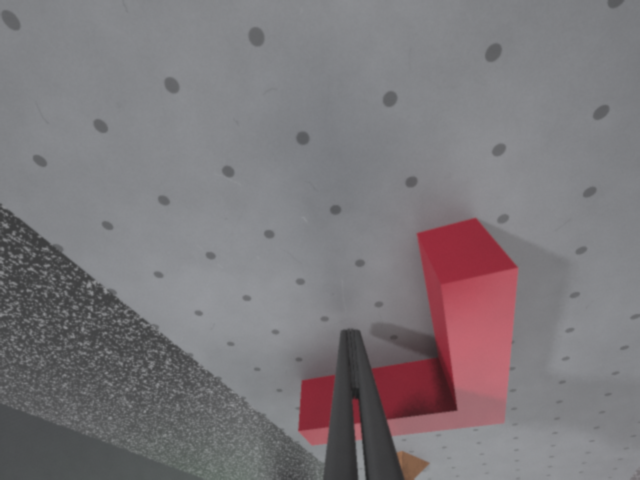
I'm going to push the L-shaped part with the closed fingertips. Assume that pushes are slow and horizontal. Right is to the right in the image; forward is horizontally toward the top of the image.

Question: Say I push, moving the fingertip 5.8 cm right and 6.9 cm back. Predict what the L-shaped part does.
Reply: It slides, and turns counterclockwise by about 15° (seen from above).

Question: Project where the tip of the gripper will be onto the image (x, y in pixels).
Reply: [434, 402]

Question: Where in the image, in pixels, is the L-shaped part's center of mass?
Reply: [421, 371]
